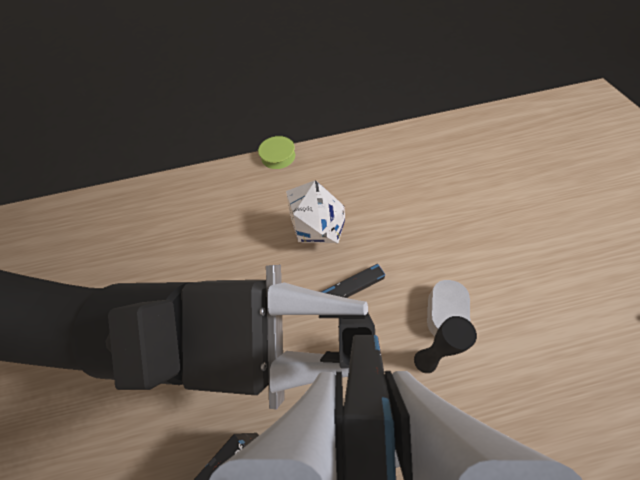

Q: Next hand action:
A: Tilt the held piece's tail end 4° right, pivoting on its tip. Shift the held piece 3.9 mm left and 1.8 mm to the far side. Then guide it straight in.
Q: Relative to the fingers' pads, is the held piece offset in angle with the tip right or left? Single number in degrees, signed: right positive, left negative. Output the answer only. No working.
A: +4
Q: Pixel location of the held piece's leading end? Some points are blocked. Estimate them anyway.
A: [366, 351]
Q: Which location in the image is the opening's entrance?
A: [357, 346]
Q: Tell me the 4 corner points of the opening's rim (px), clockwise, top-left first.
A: [341, 327], [371, 326], [373, 365], [343, 365]
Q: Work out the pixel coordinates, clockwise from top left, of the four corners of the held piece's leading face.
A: [354, 336], [376, 335], [378, 366], [355, 366]
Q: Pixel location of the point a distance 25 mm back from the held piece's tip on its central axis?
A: [366, 368]
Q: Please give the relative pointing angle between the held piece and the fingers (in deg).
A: 4
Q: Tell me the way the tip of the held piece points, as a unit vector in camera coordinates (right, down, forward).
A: [0.14, 0.06, 0.99]
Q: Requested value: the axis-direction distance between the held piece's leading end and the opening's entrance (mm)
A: 18.0
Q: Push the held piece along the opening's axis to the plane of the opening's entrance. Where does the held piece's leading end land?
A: [363, 341]
